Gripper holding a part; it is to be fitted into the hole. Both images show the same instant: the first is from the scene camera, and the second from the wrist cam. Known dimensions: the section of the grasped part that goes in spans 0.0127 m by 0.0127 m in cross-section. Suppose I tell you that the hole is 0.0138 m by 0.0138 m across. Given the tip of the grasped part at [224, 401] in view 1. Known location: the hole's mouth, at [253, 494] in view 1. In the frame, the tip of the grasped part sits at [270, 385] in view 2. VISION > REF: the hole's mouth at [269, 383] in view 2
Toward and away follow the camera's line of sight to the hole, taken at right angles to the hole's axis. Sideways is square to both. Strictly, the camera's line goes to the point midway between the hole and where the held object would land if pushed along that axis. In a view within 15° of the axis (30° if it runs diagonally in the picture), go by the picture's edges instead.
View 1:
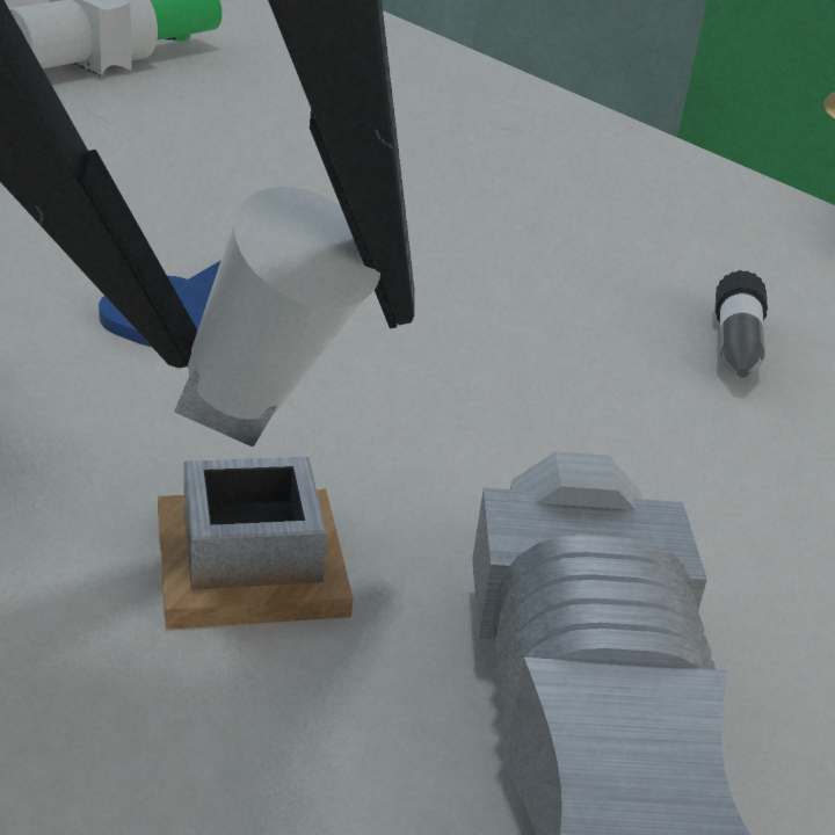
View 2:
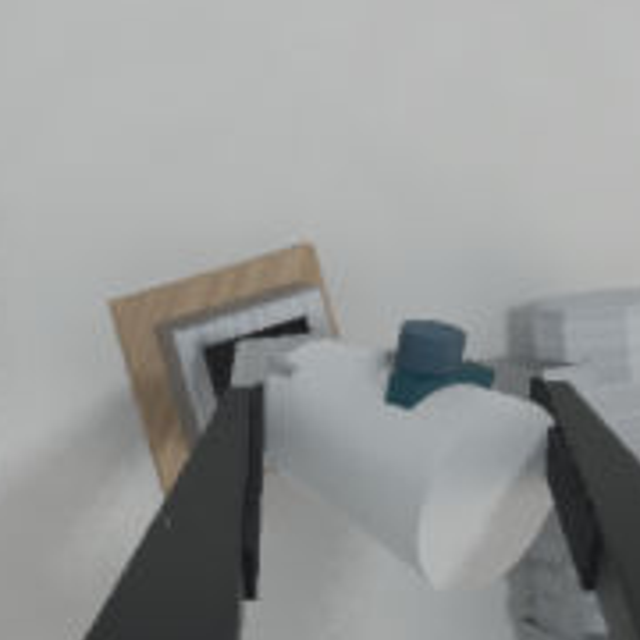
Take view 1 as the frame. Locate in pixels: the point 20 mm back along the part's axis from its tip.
[270, 316]

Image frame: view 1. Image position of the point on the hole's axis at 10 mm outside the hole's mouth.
[255, 441]

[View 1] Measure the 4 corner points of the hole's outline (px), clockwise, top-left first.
[205, 470], [292, 467], [303, 519], [211, 524]

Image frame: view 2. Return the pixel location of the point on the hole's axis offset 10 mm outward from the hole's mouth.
[297, 394]

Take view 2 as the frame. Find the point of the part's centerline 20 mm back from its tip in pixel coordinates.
[390, 448]

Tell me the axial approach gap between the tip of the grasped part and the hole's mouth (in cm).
1.51

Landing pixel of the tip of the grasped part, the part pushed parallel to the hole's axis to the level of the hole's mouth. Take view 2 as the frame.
[229, 369]

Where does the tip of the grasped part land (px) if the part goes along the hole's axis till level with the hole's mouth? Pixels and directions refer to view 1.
[223, 483]

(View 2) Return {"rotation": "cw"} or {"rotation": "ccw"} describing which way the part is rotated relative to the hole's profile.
{"rotation": "cw"}

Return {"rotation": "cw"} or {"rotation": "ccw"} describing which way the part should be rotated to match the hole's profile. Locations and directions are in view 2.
{"rotation": "ccw"}

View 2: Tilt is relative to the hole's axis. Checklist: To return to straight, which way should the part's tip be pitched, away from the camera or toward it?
The tip should be pitched 25° away from the camera.

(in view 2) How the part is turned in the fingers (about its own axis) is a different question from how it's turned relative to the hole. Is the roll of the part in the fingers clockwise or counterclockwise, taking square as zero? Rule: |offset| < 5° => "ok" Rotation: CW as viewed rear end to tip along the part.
clockwise

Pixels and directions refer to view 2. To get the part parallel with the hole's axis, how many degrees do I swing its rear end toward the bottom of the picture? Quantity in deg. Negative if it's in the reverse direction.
-5

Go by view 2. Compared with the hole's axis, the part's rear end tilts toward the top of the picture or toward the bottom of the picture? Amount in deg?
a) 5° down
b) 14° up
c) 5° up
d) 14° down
a

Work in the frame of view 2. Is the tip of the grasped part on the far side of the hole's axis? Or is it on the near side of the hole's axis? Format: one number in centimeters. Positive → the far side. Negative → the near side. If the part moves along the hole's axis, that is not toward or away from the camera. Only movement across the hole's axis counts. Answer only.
-0.55
